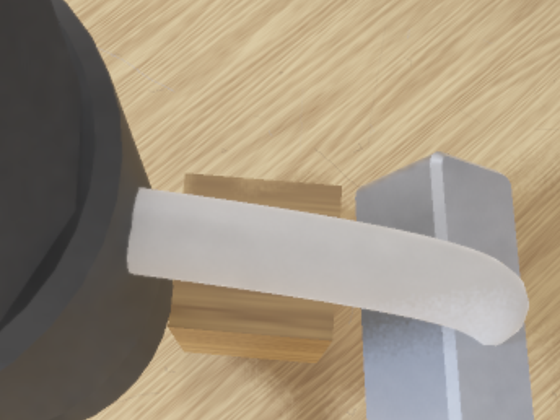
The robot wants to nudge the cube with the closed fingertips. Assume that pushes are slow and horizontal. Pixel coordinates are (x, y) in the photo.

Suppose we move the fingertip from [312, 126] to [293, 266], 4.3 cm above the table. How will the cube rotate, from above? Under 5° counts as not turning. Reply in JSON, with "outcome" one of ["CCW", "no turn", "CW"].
{"outcome": "CW"}

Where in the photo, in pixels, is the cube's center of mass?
[256, 276]

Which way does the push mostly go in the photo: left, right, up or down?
down
